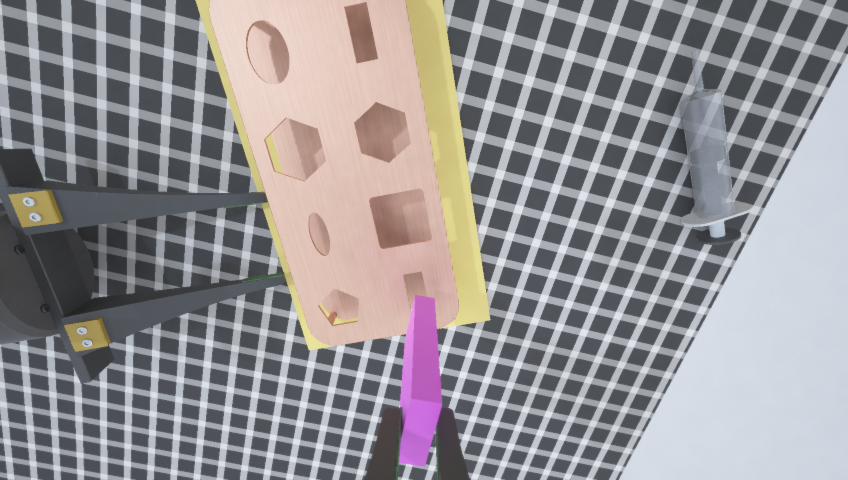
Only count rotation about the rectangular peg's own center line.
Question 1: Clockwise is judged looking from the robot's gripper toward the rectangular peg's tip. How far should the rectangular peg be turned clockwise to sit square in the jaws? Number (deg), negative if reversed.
-12

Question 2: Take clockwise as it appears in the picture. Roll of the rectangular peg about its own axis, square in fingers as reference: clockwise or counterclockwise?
Clockwise

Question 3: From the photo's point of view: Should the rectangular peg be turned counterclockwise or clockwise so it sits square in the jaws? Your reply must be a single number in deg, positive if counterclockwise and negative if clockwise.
12

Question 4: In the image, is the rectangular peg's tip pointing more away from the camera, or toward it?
Away
